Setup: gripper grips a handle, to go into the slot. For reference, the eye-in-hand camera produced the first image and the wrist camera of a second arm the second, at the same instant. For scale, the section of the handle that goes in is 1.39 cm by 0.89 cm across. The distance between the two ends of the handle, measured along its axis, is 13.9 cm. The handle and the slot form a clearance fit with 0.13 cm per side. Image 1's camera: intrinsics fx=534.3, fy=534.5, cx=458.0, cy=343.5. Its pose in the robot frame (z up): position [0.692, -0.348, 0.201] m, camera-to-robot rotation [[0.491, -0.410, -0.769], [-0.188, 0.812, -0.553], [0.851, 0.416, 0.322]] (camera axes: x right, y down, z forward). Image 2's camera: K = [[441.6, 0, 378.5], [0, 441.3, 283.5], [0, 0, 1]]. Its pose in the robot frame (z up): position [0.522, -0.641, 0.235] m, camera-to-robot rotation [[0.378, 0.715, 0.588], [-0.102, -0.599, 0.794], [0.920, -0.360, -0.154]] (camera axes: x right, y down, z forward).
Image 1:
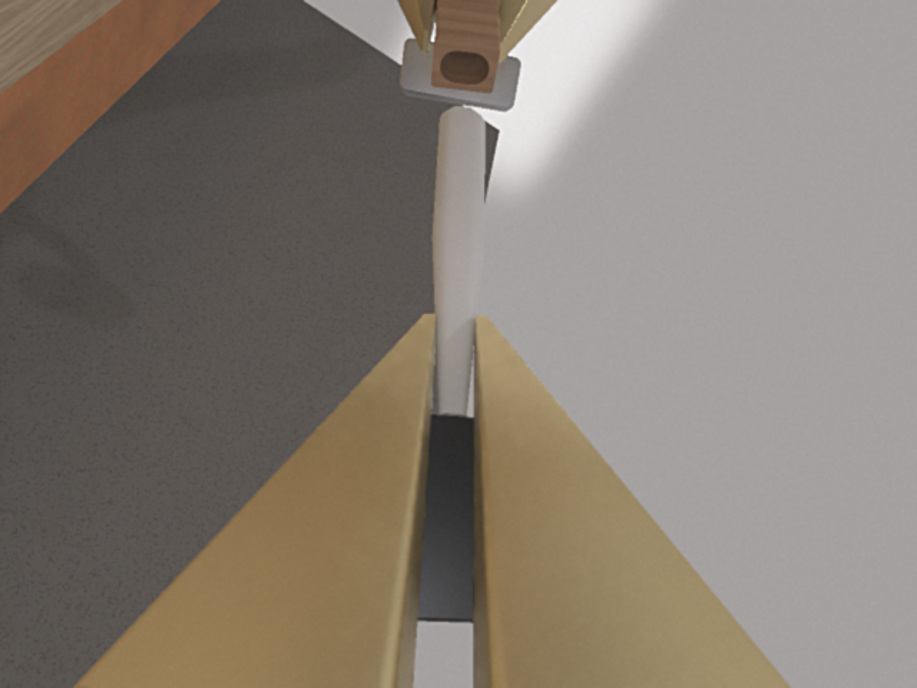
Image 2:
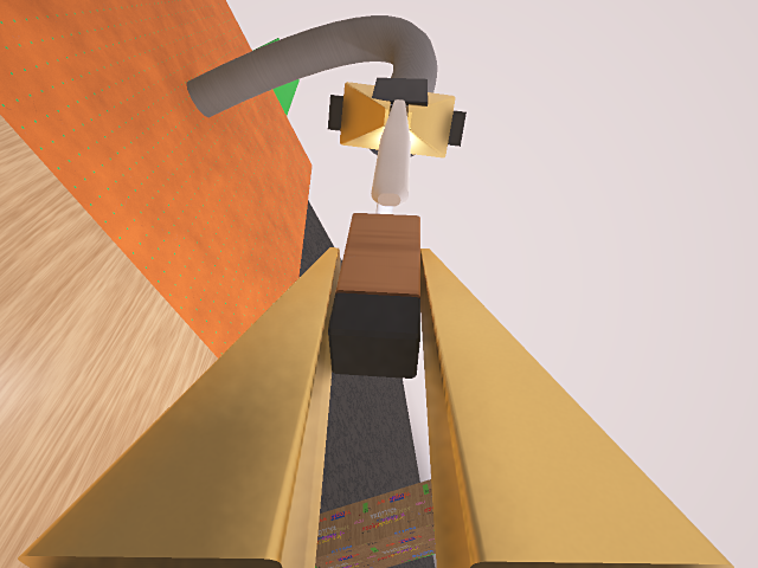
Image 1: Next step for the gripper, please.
It's lined up and straight, so guide it straight in.

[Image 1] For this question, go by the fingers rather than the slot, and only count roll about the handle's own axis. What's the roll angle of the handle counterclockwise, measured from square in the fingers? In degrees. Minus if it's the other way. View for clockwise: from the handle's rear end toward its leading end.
-5
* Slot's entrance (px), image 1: (464, 68)
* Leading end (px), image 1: (462, 113)
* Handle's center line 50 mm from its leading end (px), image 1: (458, 240)
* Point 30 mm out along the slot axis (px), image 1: (462, 130)
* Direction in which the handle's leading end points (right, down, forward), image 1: [0.03, -0.88, 0.48]
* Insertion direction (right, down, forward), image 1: [0.03, -0.87, 0.48]
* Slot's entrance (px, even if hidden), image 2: (385, 235)
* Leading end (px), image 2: (389, 200)
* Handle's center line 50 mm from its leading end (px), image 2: (395, 142)
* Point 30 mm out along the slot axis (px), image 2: (390, 189)
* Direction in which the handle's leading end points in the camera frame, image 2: [-0.07, 0.66, -0.75]
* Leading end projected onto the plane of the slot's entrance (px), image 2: (385, 236)
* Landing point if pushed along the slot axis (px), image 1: (464, 67)
